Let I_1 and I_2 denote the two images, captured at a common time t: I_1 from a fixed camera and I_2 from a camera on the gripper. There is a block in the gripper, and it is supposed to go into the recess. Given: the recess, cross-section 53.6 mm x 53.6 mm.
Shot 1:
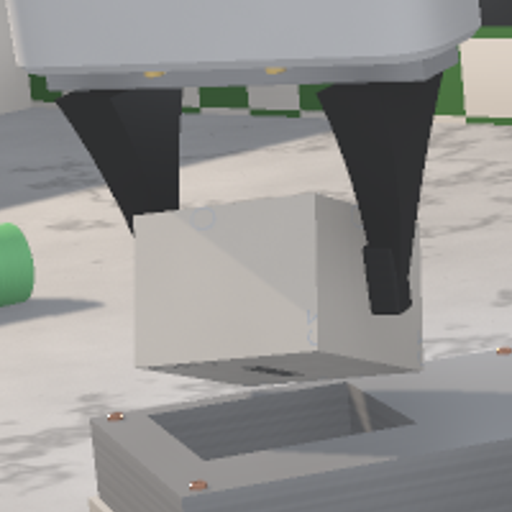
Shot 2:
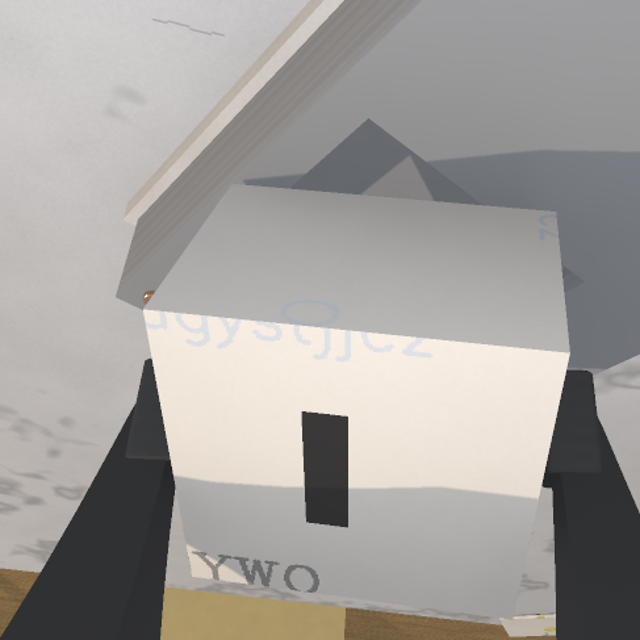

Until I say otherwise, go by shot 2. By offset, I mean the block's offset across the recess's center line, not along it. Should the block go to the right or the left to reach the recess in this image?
The left

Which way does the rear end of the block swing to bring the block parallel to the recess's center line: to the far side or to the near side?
far side

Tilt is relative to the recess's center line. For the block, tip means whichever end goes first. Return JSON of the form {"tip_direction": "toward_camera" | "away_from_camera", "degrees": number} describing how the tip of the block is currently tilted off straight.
{"tip_direction": "away_from_camera", "degrees": 19}

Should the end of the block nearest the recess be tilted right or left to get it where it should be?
left

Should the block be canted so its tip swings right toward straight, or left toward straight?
Left

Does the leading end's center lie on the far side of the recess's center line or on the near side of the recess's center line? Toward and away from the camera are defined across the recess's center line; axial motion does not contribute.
near side

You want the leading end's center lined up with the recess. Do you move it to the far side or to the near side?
far side
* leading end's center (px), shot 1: (281, 369)
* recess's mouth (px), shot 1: (278, 419)
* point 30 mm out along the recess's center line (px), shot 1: (266, 300)
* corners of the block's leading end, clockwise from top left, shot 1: (134, 368), (318, 350), (423, 371), (248, 386)
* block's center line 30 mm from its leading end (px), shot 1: (279, 249)
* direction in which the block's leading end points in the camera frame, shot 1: [0.02, 0.99, -0.16]
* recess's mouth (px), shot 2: (380, 282)
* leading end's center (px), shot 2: (385, 331)
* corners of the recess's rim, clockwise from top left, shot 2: (182, 283), (368, 118), (585, 281), (388, 388)
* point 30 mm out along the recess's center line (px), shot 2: (374, 422)
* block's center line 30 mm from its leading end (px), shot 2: (358, 446)
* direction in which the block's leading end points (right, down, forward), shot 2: [0.14, -0.59, 0.80]
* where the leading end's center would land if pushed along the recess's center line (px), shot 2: (387, 278)
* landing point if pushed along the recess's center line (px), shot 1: (286, 418)
